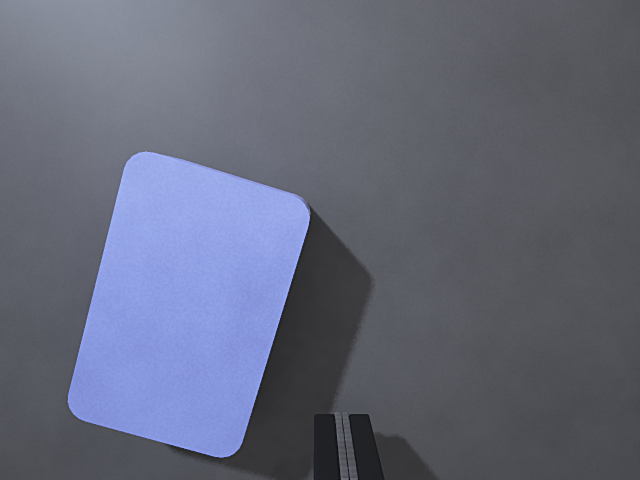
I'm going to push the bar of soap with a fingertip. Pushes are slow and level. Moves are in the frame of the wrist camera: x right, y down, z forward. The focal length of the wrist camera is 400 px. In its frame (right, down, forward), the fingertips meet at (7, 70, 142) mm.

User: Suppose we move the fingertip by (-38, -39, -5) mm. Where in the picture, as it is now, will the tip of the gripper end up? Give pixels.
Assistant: (230, 331)

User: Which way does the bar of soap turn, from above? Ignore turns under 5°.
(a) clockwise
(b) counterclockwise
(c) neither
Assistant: c

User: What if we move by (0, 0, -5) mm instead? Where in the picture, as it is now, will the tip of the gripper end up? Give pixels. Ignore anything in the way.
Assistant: (341, 445)

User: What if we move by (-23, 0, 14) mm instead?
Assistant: (280, 419)

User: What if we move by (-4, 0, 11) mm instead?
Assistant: (329, 423)
